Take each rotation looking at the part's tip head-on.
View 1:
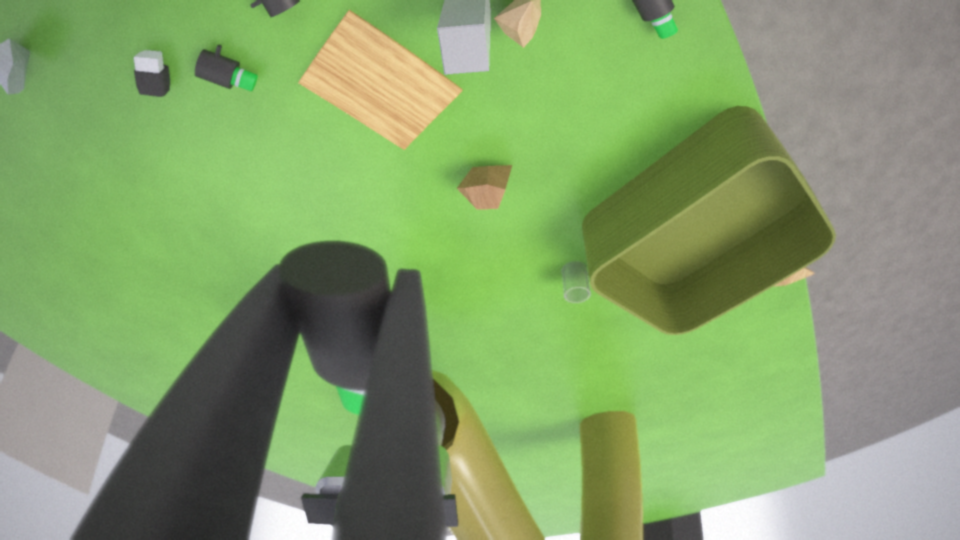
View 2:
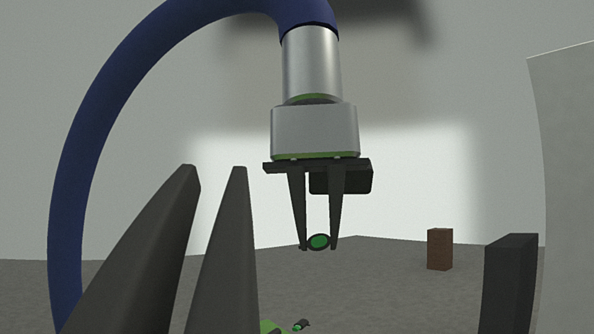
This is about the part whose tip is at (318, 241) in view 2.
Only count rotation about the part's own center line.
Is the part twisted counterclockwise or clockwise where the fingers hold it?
counterclockwise
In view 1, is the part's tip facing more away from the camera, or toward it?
away
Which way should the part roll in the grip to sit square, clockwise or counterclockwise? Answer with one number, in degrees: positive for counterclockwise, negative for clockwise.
-13
